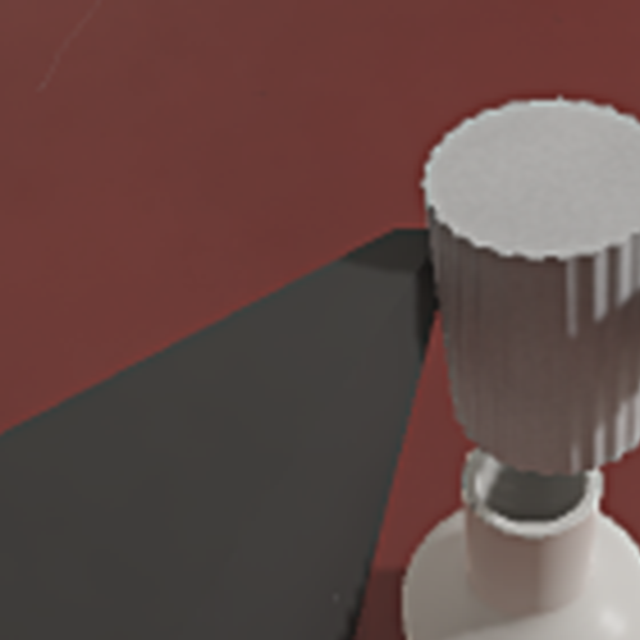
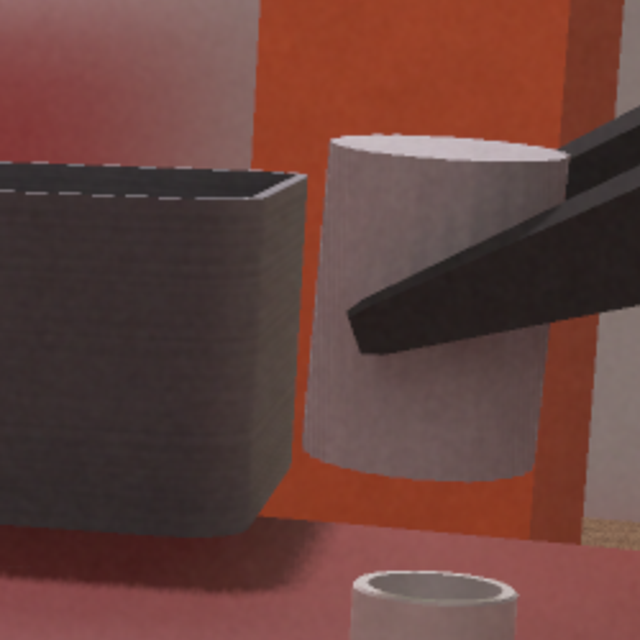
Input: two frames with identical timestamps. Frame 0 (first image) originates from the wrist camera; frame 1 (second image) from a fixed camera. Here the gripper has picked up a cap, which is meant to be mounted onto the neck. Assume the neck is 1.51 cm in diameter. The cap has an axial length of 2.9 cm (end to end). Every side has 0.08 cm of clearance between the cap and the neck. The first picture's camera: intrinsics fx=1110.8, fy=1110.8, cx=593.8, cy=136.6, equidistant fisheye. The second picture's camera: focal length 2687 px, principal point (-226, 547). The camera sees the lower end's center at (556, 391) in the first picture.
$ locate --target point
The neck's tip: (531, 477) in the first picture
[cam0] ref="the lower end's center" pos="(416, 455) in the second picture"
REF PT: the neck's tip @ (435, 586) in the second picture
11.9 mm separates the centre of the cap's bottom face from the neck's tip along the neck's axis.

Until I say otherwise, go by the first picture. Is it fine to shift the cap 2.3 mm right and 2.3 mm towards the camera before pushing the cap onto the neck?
Not yet. That move goes the wrong way. Tilt the cap's back end 3 deg right, pivoting on its lower end. Shift the cap 2.3 mm left and 2.3 mm towards the camera. Then slide it straight on.
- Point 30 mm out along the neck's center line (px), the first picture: (537, 275)
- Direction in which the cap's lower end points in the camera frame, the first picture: [0.00, 0.80, 0.60]
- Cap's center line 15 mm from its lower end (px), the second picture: (433, 297)
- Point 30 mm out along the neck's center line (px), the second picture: (457, 265)
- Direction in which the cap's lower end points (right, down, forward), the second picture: [-0.04, 0.97, 0.25]
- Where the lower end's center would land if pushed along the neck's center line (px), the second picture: (408, 580)
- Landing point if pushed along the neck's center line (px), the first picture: (553, 462)
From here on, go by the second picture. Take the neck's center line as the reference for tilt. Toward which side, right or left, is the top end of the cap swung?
right
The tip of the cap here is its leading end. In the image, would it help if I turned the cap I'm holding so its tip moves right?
Yes
